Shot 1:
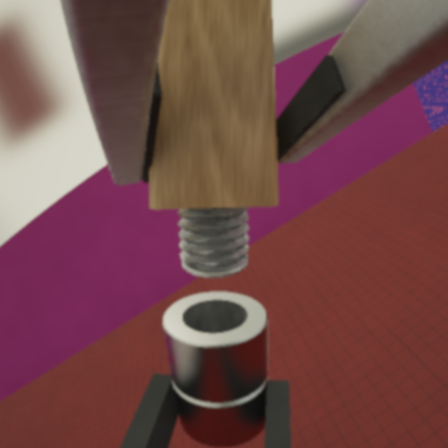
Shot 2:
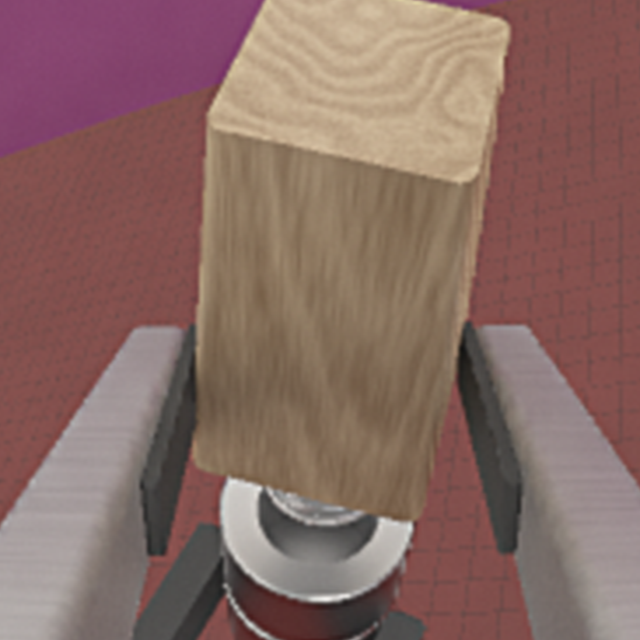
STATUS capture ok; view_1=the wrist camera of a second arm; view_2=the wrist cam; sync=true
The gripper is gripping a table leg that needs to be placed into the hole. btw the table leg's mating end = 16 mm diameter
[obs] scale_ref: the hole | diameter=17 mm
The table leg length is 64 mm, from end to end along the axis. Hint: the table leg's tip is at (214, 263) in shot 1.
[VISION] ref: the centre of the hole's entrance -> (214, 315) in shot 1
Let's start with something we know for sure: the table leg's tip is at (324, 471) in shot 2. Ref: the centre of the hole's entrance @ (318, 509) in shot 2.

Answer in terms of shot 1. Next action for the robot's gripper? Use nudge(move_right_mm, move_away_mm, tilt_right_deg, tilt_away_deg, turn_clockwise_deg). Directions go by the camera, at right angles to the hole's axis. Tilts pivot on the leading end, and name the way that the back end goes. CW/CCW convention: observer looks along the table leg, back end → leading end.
nudge(-0.7, 2.7, -1, 2, 0)
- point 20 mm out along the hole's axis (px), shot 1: (210, 241)
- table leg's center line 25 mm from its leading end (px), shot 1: (212, 155)
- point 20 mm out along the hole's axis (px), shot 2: (326, 432)
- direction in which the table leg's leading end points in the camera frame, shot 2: [-0.04, 0.56, 0.83]
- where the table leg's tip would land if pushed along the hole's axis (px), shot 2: (318, 527)
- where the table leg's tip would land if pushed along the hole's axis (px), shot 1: (218, 320)
